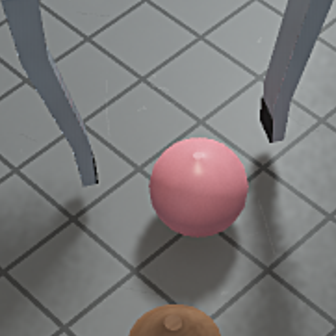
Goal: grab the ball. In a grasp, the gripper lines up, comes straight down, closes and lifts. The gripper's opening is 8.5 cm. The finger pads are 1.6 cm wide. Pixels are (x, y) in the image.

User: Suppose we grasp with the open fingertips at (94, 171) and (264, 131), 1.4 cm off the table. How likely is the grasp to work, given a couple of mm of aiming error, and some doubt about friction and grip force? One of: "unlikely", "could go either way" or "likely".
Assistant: unlikely
